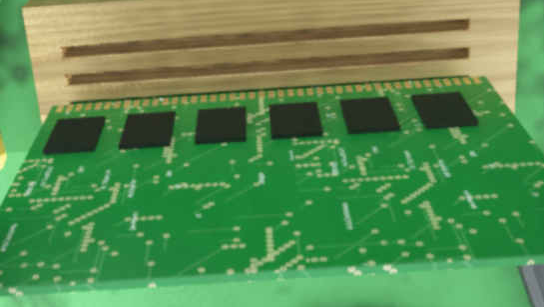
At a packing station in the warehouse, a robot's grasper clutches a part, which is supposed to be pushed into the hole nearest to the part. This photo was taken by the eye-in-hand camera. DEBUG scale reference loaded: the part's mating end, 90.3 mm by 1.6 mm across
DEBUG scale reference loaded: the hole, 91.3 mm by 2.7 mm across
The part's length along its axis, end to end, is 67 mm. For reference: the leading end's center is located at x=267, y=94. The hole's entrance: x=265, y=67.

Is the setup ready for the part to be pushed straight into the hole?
Yes. It's lined up and straight, so guide it straight in.
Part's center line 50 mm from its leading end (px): x=276, y=214
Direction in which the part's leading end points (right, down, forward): [0.01, -0.37, 0.93]
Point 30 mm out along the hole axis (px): x=268, y=120
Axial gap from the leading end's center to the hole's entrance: 17 mm
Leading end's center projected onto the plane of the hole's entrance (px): x=265, y=66
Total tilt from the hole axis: 0°
